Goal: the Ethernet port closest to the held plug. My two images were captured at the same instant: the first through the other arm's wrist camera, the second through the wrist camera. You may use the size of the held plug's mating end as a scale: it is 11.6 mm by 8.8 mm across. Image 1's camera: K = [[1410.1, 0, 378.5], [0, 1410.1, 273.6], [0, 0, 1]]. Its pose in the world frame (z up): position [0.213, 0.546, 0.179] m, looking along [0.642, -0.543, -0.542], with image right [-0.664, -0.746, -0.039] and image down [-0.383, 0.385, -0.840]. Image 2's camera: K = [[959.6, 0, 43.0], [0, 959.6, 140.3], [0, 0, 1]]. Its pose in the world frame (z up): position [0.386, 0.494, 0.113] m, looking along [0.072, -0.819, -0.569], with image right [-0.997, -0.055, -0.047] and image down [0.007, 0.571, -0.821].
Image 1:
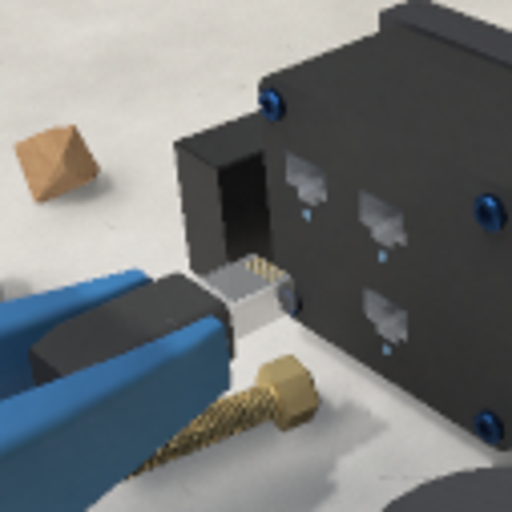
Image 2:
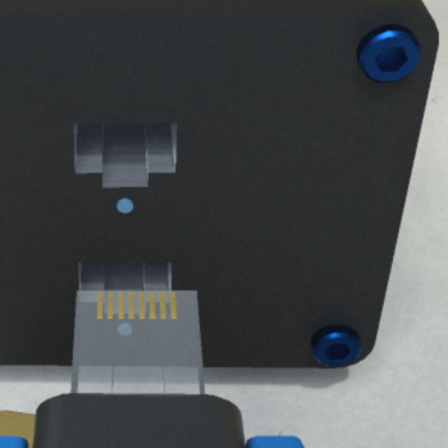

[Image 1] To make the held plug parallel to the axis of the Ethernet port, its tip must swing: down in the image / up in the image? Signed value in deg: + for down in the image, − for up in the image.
0
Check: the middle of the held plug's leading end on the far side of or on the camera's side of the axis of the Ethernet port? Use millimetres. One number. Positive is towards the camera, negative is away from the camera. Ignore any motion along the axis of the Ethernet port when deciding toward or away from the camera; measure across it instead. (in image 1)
-0.5
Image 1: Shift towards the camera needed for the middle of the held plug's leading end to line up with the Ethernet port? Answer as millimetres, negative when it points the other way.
0.5
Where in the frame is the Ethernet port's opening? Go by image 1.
(381, 217)
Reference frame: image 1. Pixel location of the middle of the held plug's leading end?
(276, 280)
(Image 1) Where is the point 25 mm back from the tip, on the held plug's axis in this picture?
(156, 338)
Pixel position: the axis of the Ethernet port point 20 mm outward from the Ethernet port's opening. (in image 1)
(297, 257)
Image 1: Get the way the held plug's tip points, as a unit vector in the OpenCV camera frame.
[0.76, -0.38, 0.53]
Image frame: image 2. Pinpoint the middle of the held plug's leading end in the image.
(136, 312)
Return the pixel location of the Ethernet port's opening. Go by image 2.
(125, 148)
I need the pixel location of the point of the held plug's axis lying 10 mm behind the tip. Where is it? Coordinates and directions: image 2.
(137, 392)
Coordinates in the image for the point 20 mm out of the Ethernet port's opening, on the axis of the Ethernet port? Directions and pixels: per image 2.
(127, 260)
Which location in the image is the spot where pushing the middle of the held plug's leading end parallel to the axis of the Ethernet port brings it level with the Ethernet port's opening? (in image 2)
(131, 161)
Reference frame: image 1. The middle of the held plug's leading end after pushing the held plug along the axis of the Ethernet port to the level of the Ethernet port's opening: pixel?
(385, 227)
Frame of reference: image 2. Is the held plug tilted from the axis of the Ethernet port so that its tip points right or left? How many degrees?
right, 1 degree
